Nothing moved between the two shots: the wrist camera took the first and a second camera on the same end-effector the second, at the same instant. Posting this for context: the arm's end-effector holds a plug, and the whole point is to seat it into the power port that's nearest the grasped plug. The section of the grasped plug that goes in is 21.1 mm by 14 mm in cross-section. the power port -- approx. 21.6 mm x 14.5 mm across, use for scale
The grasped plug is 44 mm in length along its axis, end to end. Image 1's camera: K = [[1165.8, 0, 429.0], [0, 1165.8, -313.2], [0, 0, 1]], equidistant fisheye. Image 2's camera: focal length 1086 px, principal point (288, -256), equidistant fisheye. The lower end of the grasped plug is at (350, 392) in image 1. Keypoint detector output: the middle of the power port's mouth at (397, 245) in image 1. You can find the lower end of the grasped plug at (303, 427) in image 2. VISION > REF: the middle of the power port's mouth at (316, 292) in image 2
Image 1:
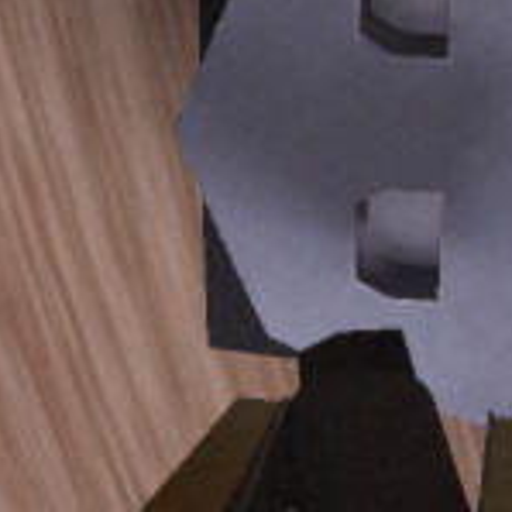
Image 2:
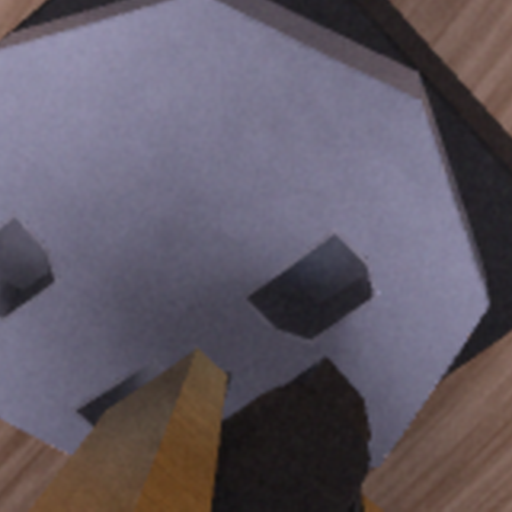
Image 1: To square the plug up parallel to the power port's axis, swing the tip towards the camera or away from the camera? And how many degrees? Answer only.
towards, 4°
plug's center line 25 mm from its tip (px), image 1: (374, 504)
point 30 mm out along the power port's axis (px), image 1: (371, 335)
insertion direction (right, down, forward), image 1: [0.10, -0.01, 0.99]
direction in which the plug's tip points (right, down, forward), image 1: [-0.17, 0.00, 0.99]
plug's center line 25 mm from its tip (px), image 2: (250, 498)
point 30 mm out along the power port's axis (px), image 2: (303, 377)
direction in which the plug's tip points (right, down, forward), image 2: [0.27, 0.21, 0.94]
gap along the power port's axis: 44.2 mm
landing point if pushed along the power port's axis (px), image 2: (322, 293)
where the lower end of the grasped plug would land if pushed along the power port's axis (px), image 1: (393, 249)
